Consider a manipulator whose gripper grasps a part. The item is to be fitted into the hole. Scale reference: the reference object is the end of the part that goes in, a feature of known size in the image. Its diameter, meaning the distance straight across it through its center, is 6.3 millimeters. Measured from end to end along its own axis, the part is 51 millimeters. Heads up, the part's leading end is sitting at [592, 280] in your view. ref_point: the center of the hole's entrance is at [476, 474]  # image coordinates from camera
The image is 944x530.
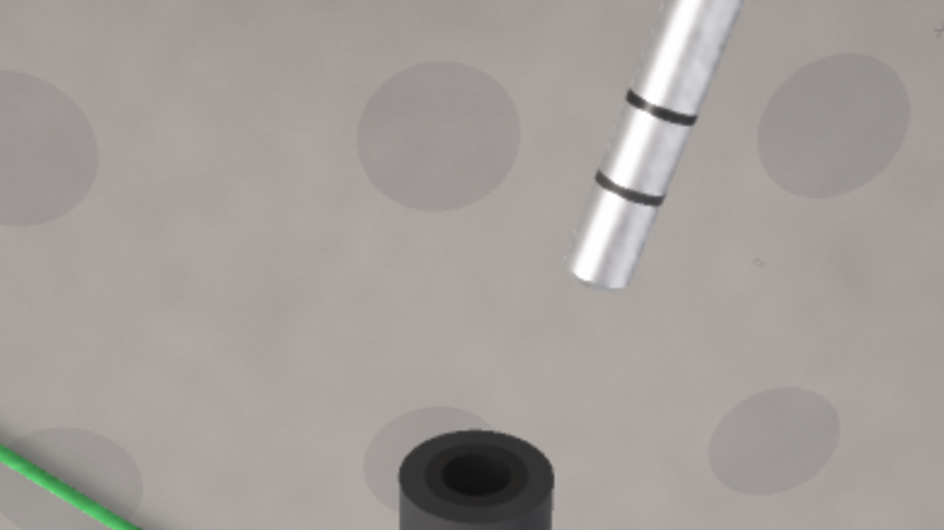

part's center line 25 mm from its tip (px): [697, 15]
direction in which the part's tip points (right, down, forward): [-0.33, 0.85, 0.41]
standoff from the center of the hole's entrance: 22.0 mm

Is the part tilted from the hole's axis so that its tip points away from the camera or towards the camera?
towards

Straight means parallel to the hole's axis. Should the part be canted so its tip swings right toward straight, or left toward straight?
Right

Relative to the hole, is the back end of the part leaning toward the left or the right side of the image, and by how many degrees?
Toward the right side, 17 degrees

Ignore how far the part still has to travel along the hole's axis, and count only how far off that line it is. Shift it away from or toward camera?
Toward

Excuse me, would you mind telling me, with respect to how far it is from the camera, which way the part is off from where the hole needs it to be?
Too far from the camera
